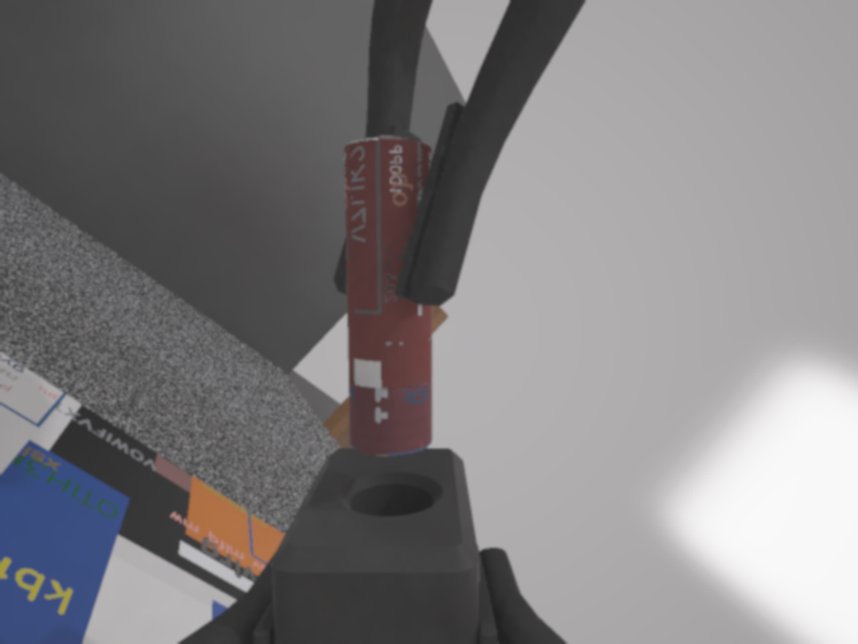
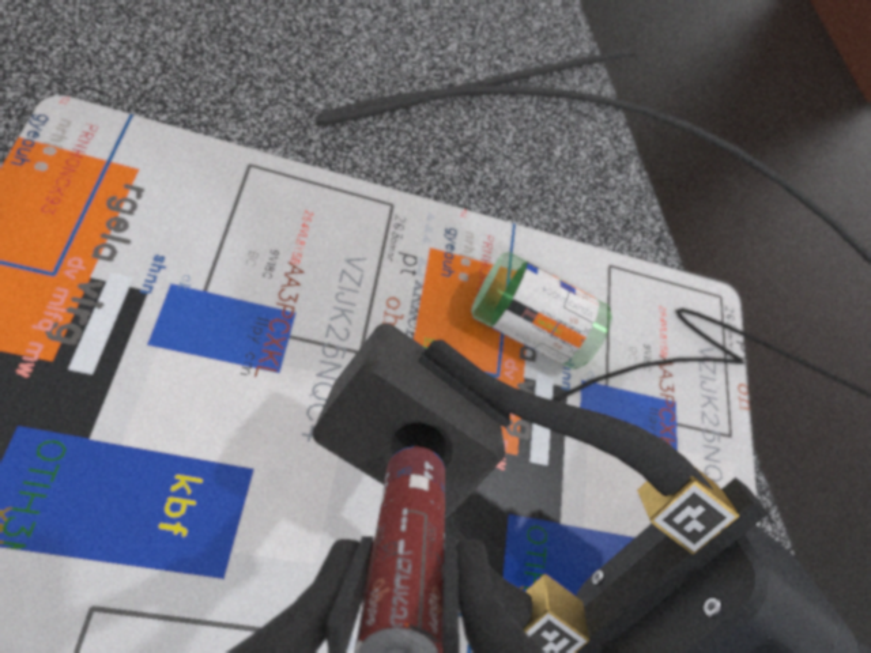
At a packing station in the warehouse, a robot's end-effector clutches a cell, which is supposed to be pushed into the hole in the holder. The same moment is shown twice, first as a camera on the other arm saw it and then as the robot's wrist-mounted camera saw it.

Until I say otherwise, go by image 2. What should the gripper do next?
It's lined up and straight, so slide it straight in.
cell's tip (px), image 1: (391,442)
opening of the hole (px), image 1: (391,492)
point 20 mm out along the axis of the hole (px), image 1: (390,381)
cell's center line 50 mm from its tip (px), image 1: (388,146)
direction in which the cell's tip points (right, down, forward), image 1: [0.00, 0.99, 0.13]
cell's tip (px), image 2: (416,471)
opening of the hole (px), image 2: (417,450)
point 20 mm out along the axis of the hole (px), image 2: (413,499)
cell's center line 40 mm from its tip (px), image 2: (403,606)
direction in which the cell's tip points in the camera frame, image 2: [0.02, -0.36, 0.93]
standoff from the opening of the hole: 9.0 mm
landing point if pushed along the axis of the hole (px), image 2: (417,450)
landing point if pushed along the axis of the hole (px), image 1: (391,492)
